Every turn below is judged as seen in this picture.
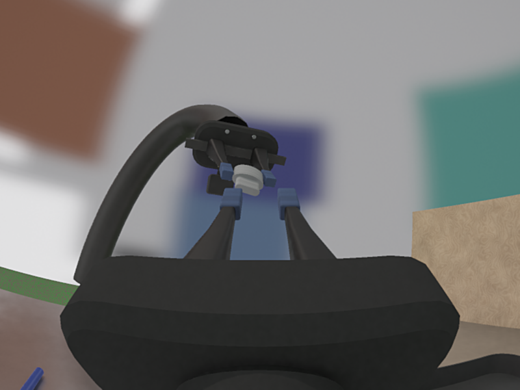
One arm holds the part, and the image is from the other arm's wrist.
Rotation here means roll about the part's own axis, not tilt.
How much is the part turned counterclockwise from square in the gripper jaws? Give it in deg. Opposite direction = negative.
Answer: -4
